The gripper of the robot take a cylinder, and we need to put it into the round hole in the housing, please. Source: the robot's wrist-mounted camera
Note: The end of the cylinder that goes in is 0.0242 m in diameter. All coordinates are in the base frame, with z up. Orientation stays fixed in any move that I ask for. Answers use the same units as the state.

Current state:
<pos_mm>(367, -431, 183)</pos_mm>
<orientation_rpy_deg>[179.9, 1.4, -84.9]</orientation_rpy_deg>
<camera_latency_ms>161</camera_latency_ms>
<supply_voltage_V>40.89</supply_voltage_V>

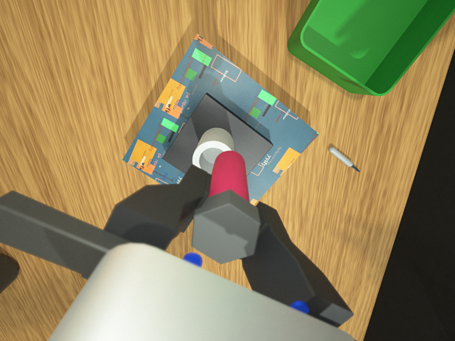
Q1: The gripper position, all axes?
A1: (367, -431, 183)
